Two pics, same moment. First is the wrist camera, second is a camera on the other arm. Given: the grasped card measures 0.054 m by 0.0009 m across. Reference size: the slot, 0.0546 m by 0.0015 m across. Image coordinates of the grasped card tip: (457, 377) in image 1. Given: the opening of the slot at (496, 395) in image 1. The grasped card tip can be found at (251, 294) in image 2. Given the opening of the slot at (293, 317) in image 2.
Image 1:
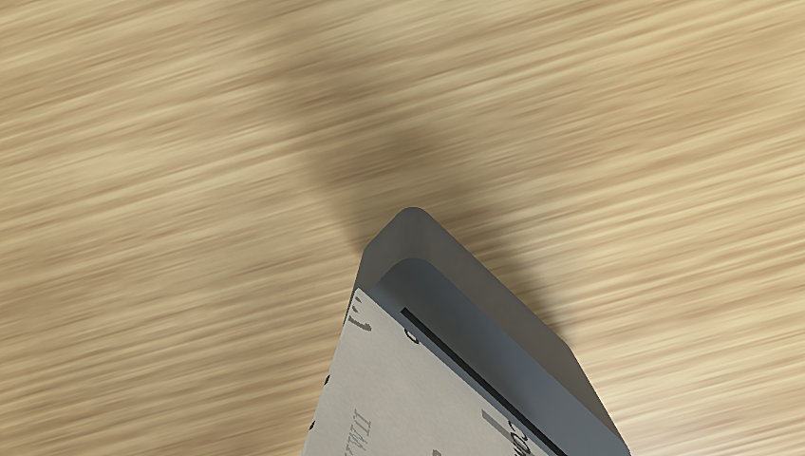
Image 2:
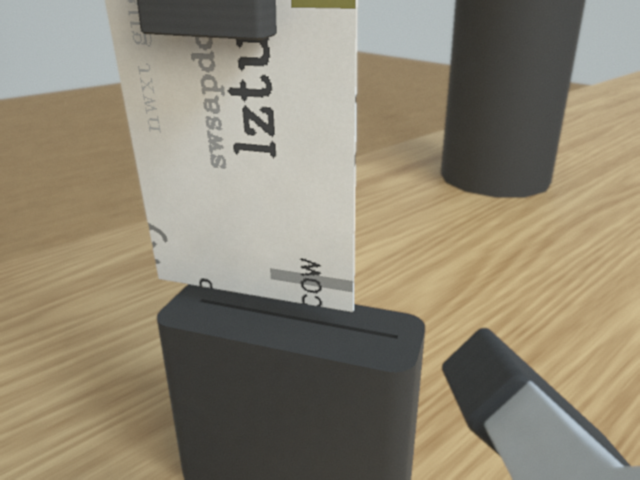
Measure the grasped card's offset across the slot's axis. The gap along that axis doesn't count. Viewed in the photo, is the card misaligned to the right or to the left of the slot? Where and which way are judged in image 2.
Left

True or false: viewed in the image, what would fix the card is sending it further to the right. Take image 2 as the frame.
True

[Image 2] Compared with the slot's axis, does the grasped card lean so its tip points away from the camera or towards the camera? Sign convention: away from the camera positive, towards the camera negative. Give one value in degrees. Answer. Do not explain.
3

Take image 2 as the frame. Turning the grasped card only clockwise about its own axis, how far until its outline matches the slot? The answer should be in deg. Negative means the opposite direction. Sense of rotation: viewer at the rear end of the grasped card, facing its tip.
1

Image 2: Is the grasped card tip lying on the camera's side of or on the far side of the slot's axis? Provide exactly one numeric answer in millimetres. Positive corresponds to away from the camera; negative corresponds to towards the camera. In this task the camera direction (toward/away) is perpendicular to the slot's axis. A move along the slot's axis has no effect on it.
3.4

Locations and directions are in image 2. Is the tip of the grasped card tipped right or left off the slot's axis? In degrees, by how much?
Right, 1°
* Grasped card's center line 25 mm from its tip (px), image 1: (461, 443)
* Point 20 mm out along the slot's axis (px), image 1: (509, 442)
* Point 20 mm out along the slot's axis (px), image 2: (291, 249)
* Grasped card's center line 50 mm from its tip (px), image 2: (232, 101)
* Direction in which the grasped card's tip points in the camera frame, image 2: [0.02, 0.87, 0.49]
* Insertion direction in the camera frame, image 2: [0.00, 0.90, 0.44]
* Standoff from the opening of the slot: 5.9 mm
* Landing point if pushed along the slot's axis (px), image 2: (253, 313)
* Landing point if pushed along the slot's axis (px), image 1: (455, 365)

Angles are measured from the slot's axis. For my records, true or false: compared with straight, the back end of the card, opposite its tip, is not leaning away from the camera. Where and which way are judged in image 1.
False
